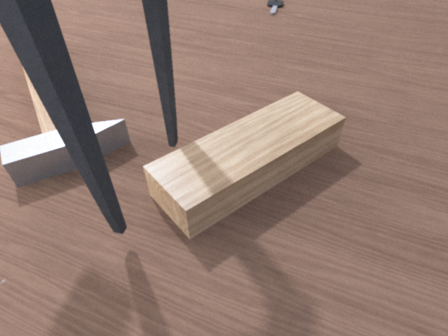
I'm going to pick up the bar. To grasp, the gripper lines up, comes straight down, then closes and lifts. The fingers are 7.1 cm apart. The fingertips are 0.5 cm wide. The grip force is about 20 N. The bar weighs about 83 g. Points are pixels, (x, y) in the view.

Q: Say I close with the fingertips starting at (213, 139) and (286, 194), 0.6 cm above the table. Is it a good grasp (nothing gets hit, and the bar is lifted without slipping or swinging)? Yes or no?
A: Yes
